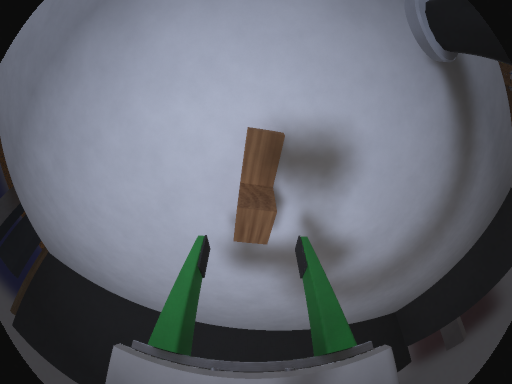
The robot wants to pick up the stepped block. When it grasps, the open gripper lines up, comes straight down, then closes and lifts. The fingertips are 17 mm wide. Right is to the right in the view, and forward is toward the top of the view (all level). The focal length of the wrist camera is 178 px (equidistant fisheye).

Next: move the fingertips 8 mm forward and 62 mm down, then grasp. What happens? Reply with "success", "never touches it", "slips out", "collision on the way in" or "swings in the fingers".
success

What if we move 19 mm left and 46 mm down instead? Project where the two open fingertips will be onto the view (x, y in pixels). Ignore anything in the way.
[199, 205] and [268, 206]

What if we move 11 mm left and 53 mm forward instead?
[178, 184] and [290, 185]

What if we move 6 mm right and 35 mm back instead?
[222, 266] and [296, 265]

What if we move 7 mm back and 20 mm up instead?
[206, 268] and [299, 269]

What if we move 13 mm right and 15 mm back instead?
[227, 253] and [308, 252]

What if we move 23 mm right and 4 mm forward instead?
[237, 239] and [324, 237]

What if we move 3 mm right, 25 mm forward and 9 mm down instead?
[209, 209] and [303, 210]

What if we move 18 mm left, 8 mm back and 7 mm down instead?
[192, 240] and [272, 242]
